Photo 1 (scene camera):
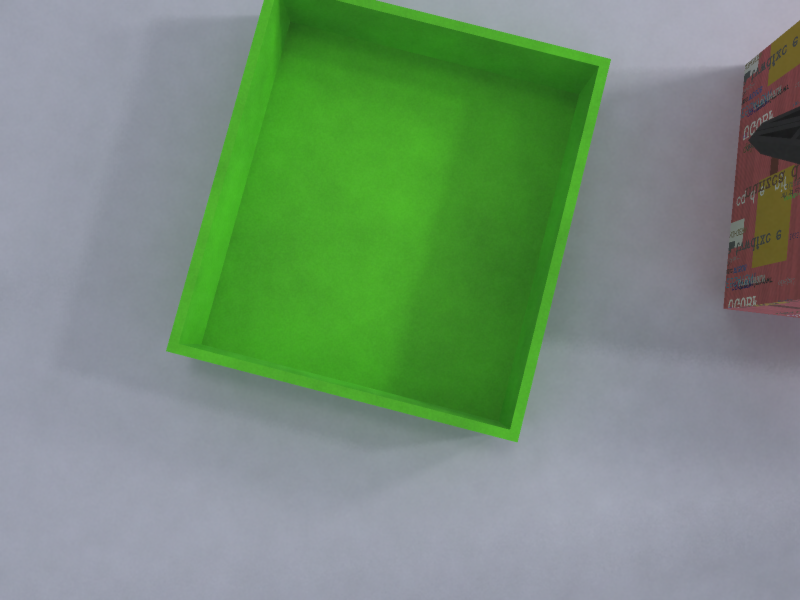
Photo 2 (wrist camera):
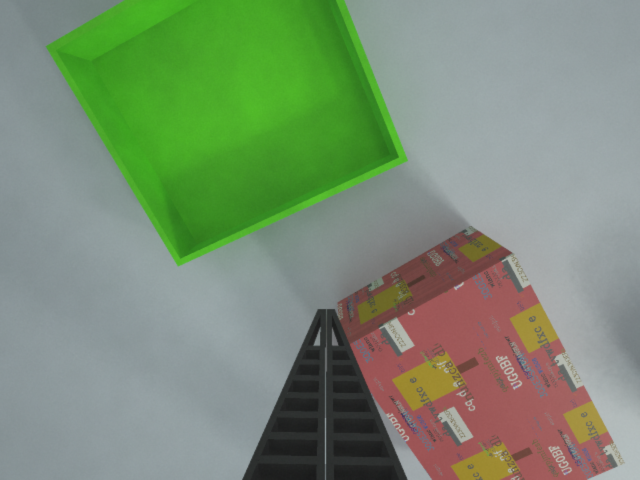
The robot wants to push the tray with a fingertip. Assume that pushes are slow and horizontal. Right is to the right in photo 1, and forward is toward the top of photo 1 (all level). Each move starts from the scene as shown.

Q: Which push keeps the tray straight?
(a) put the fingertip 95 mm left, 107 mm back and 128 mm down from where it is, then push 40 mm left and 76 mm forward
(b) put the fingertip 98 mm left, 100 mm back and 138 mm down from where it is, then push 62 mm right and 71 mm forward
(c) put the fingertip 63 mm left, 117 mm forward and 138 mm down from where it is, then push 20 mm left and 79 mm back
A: (c)

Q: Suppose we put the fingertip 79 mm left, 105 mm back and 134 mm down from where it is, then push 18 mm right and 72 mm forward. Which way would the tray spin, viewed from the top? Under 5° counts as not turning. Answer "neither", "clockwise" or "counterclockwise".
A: counterclockwise

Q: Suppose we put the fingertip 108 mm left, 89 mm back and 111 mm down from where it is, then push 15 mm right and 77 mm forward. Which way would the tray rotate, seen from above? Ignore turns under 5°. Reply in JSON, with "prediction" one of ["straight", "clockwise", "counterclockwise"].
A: {"prediction": "straight"}

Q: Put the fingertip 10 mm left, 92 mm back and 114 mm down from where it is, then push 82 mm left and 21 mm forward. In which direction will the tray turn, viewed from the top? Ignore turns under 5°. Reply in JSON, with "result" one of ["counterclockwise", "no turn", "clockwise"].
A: {"result": "clockwise"}

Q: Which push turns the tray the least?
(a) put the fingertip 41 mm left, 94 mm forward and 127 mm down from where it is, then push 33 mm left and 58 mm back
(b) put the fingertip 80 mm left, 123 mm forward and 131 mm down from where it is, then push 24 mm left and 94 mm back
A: (a)
